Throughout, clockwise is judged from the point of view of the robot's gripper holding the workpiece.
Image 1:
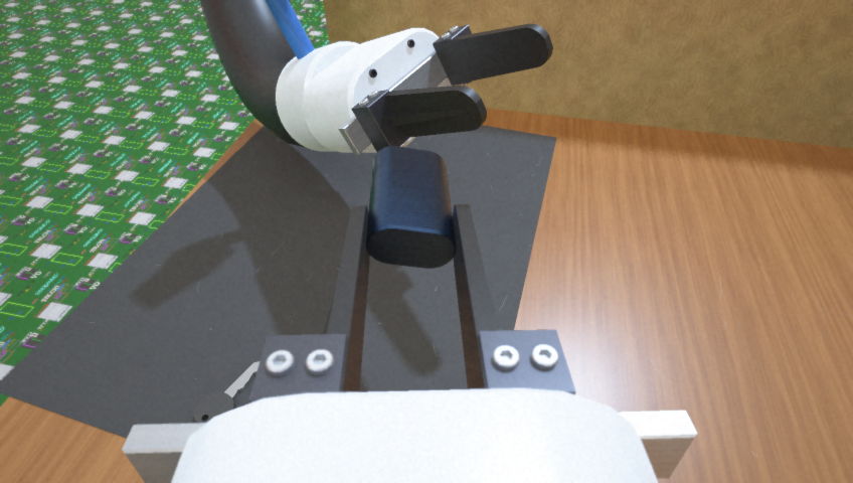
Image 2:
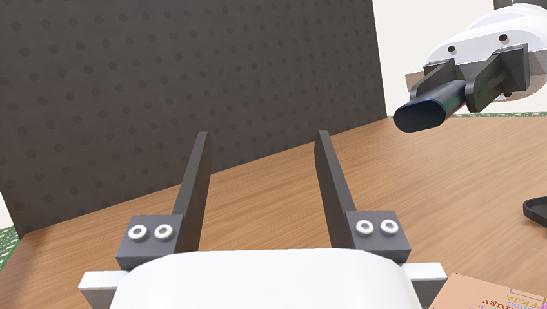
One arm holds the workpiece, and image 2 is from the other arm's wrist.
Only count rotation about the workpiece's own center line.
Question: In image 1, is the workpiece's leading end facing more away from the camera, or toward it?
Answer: away
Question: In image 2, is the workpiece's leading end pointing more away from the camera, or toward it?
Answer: toward
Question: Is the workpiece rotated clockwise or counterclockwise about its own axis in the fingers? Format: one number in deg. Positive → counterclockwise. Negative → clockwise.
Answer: -10
